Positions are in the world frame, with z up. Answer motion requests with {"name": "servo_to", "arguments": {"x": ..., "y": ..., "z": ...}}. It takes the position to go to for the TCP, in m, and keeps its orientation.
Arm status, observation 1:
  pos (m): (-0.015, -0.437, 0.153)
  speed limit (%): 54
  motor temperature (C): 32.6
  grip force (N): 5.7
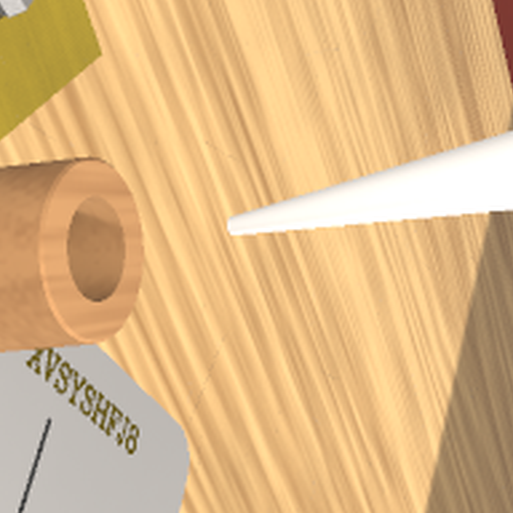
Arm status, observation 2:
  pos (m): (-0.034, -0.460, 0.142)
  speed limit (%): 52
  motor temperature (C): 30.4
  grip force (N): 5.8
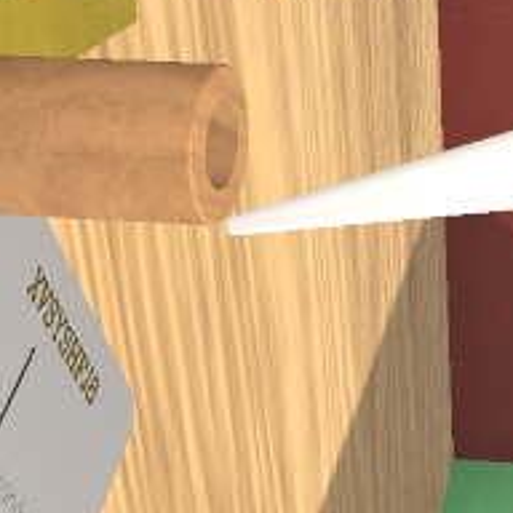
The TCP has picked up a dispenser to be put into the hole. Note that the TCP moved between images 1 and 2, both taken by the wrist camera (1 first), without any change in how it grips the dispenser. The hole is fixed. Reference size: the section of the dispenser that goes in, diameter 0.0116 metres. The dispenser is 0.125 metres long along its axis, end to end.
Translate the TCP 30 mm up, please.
{"name": "servo_to", "arguments": {"x": -0.034, "y": -0.460, "z": 0.172}}
